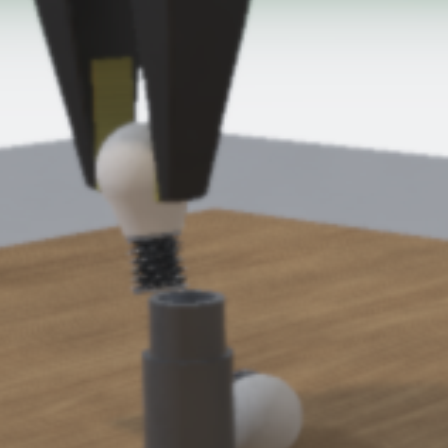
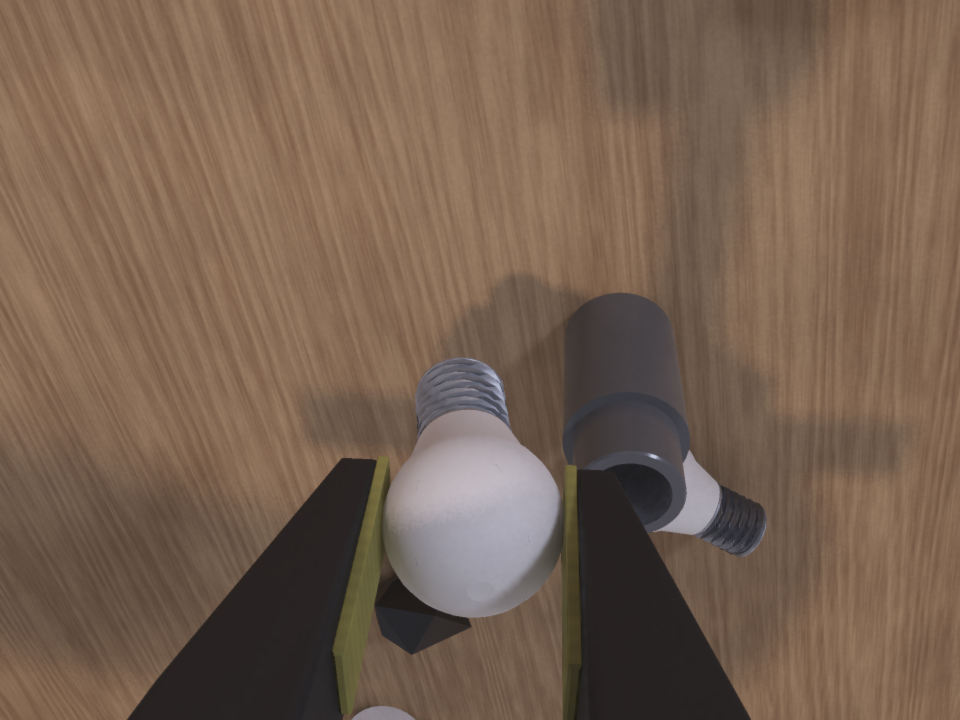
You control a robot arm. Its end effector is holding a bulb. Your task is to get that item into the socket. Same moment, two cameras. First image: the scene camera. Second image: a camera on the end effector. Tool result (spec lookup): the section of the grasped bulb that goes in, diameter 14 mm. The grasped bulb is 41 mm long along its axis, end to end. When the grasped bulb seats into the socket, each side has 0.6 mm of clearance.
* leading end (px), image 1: (160, 290)
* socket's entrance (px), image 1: (186, 297)
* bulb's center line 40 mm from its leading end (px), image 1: (141, 125)
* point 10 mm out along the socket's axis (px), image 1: (186, 259)
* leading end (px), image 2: (459, 391)
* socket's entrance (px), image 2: (629, 496)
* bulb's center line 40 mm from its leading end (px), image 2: (480, 586)
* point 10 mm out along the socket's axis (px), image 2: (632, 536)
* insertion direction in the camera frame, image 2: [0.08, -0.55, 0.83]
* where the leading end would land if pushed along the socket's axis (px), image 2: (465, 355)
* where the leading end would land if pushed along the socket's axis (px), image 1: (161, 331)

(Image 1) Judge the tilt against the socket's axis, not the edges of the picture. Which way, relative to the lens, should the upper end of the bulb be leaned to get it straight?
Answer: Toward the lens

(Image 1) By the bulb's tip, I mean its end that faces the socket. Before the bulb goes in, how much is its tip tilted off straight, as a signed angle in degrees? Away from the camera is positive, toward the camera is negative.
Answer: -8°

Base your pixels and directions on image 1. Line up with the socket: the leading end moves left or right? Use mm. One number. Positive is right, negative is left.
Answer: 6.5

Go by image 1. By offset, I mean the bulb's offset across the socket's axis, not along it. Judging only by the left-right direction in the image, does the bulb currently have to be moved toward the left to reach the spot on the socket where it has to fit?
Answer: No

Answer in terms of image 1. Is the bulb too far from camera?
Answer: No

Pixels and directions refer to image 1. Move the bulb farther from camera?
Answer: Yes

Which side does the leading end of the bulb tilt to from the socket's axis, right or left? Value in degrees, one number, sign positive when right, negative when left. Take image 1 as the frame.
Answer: 5

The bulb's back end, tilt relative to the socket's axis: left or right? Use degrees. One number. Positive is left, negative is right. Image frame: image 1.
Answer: 5
